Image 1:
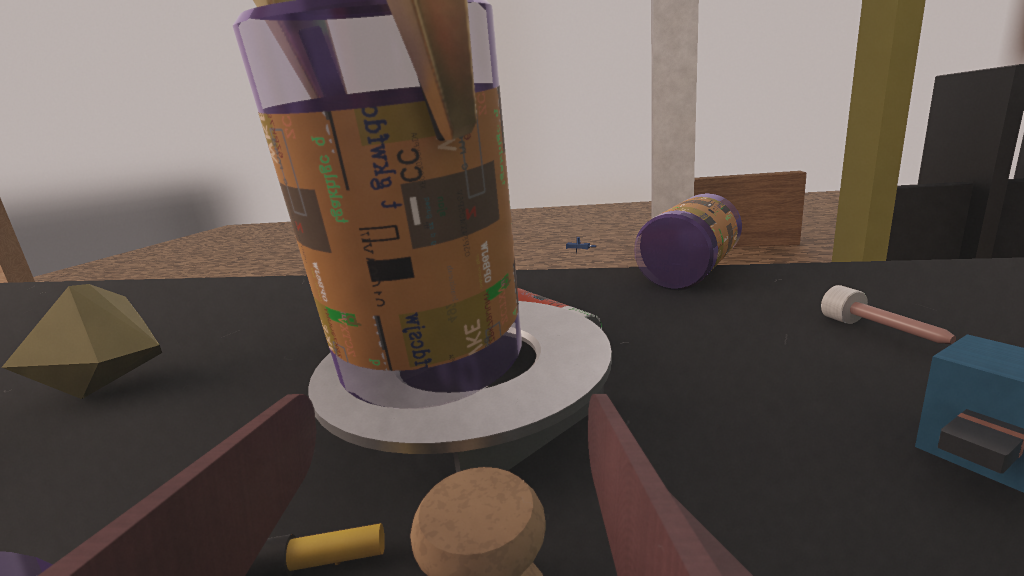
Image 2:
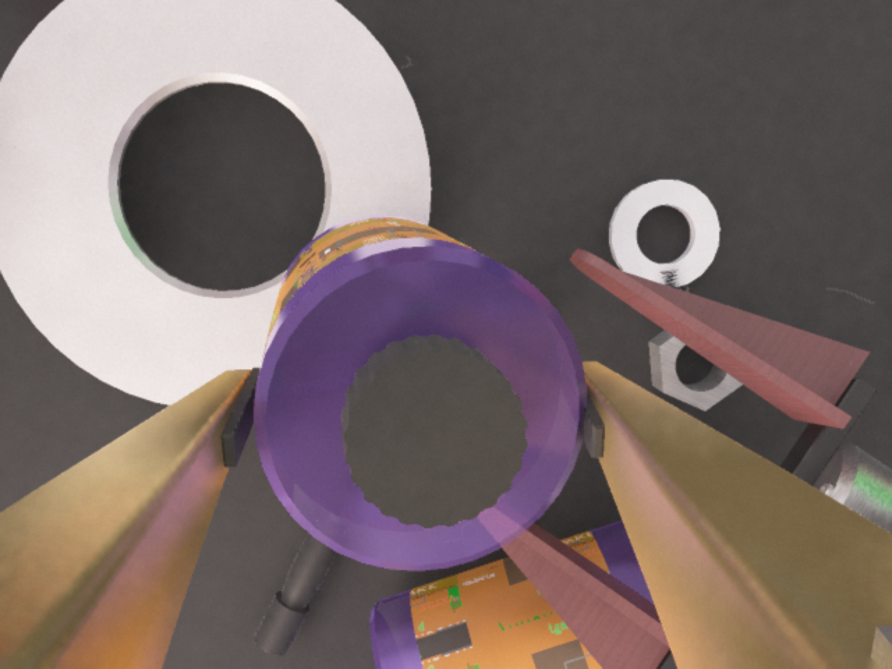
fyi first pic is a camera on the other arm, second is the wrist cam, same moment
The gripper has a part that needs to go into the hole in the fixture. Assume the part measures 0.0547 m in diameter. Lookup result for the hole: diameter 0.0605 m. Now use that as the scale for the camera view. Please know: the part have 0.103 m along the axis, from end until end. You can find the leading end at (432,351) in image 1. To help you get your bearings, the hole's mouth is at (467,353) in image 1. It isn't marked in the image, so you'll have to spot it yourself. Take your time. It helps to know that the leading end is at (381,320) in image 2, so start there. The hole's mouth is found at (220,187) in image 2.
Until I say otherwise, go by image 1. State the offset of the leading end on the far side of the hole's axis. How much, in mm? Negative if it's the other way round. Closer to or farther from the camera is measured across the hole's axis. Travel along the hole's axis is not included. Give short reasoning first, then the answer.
Image 1: leading end at (432,351), hole at (467,353)
Image 2: leading end at (381,320), hole at (220,187)
Let g be the gap along the axis, d the offset away from image 1's camera, and s the offset to the right in image 1
s ≈ -12.5 mm
In image 1 it looks 2.1 mm out along the axis: 0.9 g + 0.43 d + 0.01 s = 2.1
In image 2 it looks -46.5 mm out along the axis: 0.23 g + 0.96 d - 0.19 s = -46.5
Solving: g = 30.3 mm, d = -58.2 mm
Answer: -58.2
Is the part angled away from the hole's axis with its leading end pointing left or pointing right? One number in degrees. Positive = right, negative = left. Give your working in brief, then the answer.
Leading end at (432,351)
50 mm back along its center line: (401,189)
If it were straight, that would be at (406,184)
The difference has a component of 3.9 px left
At about 3.86 px/mm, that's 3.9 / 3.86 = 1.0 mm
Its tail end leans asin(1.0 / 50) = 1° that way, so its leading end points right
Answer: +1
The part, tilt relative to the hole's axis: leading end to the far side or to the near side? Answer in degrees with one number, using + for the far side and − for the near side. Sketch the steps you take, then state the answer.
If it were straight, the part would be seen about 65° from end-on
It's seen about 57° from end-on
Its tail end leans 65 - 57 = 8° to the near side, so its leading end points to the far side
Answer: +8
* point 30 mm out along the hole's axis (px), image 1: (459,289)
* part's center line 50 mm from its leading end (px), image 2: (400,362)
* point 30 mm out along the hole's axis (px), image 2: (193,180)
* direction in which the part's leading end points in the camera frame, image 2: [-0.14, -0.19, 0.97]
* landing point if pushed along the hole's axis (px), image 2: (385,310)
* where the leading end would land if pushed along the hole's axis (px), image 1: (445,437)
